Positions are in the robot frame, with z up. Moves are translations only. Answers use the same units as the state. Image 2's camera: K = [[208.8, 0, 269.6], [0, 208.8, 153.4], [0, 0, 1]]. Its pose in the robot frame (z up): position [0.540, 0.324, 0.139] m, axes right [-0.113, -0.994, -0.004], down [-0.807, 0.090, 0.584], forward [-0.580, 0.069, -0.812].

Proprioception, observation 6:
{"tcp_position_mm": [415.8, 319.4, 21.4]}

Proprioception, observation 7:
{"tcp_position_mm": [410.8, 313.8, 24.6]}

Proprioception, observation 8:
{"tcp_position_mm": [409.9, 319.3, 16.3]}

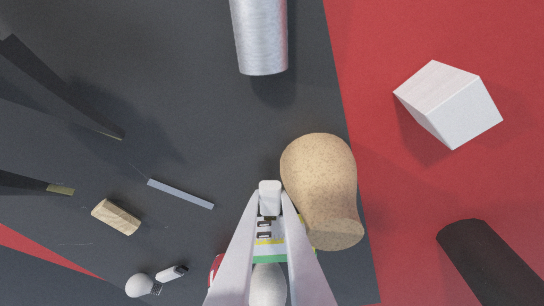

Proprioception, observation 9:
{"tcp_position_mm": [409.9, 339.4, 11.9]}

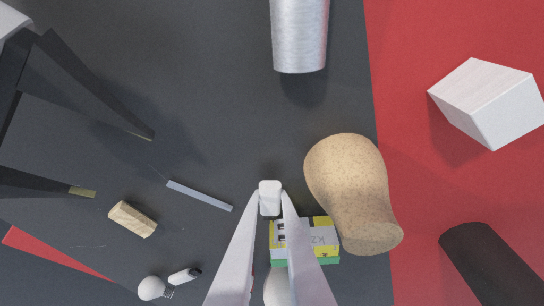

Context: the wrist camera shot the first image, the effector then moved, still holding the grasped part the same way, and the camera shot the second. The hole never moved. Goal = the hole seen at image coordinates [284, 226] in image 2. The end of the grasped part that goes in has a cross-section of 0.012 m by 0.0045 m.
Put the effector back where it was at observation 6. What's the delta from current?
[5.9, -20.0, 9.5]
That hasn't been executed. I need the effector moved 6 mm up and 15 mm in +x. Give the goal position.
[424.9, 339.4, 17.9]
